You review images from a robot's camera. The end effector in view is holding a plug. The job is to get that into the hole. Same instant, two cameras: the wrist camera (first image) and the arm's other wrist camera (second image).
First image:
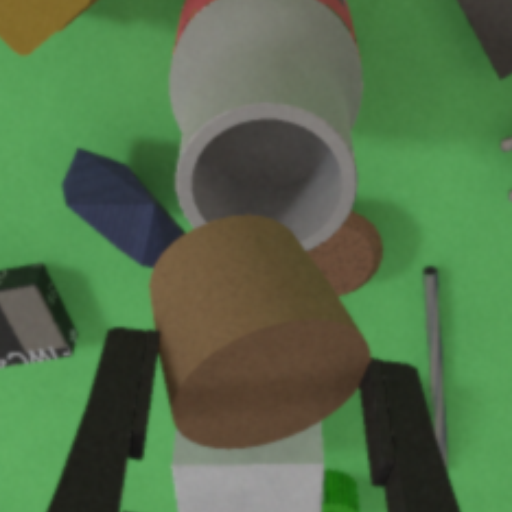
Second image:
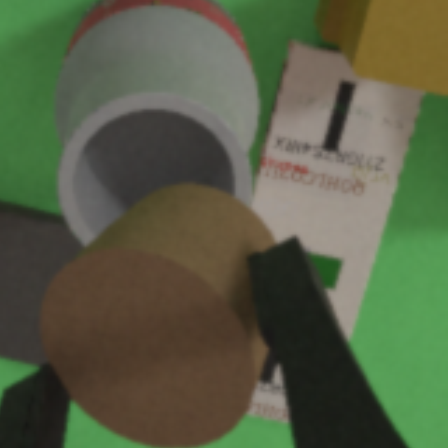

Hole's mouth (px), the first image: (266, 187)
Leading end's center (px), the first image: (226, 274)
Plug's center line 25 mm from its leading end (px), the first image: (272, 387)
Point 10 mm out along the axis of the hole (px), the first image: (267, 214)
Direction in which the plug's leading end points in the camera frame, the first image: [-0.31, -0.74, 0.60]
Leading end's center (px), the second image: (201, 260)
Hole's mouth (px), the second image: (154, 185)
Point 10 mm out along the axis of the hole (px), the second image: (153, 207)
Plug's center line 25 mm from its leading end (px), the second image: (144, 350)
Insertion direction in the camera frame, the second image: [0.03, -0.25, 0.97]
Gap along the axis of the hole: 34.6 mm
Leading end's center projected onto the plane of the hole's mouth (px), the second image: (195, 177)
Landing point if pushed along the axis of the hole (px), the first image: (232, 171)
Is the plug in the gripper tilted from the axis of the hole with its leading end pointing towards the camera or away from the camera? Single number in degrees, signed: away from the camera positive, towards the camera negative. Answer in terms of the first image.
-10
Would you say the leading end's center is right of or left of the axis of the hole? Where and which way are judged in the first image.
Left
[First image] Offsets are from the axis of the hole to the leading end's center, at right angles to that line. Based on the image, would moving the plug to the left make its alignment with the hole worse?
Yes
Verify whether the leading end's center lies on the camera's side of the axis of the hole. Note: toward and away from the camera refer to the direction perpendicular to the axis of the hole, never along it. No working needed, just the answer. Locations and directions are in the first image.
Yes
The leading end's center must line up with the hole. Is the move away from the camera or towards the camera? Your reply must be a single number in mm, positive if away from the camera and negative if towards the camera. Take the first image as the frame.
3.7
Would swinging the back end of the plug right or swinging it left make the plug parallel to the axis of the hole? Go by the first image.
Left
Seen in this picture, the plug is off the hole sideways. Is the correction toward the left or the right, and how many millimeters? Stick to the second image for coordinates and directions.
Toward the left, 8.0 mm
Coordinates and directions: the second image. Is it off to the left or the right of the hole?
right
